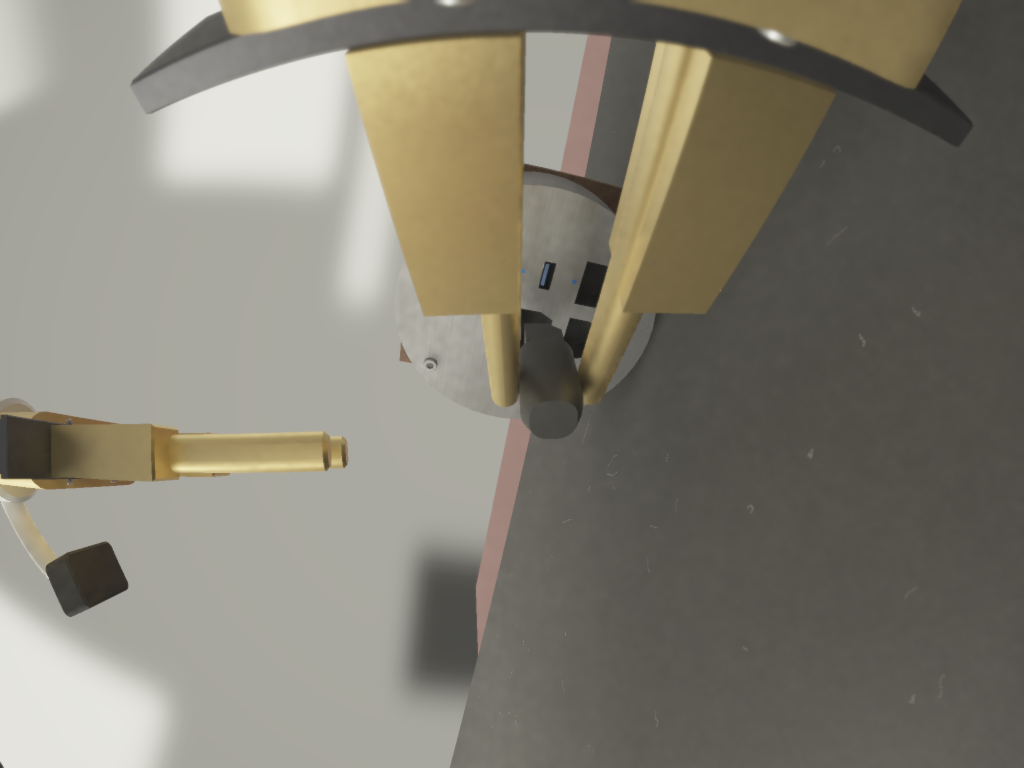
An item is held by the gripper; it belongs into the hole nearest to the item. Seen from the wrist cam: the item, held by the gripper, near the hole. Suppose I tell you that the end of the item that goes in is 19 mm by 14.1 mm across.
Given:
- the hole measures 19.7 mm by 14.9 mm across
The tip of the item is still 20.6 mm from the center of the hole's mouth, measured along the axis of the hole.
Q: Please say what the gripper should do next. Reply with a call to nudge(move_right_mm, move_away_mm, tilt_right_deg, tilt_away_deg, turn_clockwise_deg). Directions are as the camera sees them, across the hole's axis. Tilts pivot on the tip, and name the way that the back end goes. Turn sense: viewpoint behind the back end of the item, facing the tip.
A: nudge(-3.6, 5.3, 0, 0, 13)
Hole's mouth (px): [532, 331]
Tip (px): [542, 344]
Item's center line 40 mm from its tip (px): [552, 410]
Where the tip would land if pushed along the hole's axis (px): [539, 319]
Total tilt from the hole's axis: 0°
